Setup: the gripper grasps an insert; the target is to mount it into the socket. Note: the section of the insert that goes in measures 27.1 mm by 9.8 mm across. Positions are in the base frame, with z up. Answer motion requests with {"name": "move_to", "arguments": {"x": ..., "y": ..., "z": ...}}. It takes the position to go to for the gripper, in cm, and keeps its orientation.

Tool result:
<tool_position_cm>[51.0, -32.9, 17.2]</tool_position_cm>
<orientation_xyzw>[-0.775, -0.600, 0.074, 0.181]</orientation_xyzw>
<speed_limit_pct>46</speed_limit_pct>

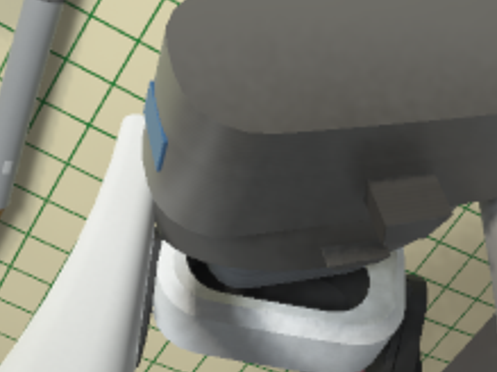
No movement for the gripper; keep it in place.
{"name": "move_to", "arguments": {"x": 51.0, "y": -32.9, "z": 17.2}}

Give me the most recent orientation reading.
[-0.775, -0.600, 0.074, 0.181]
